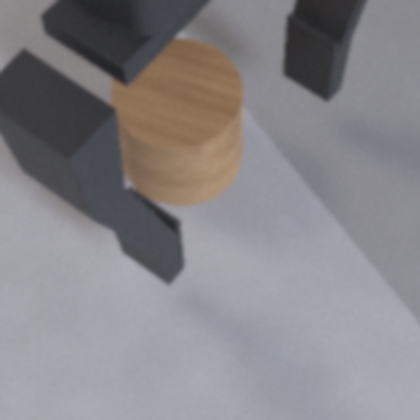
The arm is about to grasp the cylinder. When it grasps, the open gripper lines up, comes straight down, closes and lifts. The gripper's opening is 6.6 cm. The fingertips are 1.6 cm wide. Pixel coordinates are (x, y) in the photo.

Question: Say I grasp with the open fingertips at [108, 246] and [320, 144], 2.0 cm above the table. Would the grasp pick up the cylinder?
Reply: No.
